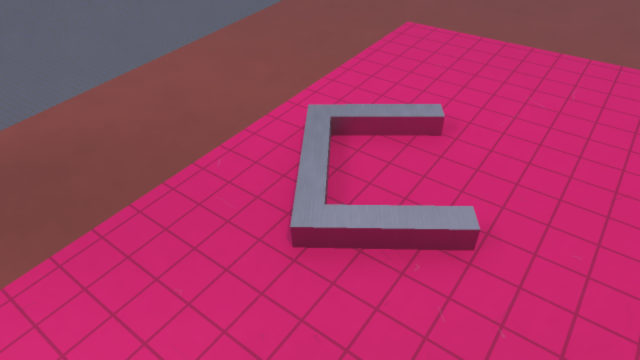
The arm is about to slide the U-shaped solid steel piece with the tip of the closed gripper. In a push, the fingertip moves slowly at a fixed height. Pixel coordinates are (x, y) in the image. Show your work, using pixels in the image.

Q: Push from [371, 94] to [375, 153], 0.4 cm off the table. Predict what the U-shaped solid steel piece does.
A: Center of mass: [357, 165]
Looking along the push, its line passes 1.3 cm left of the center of mass.
Pushing on the left turns it clockwise.
Answer: It slides, and turns clockwise by about 5° (seen from above).
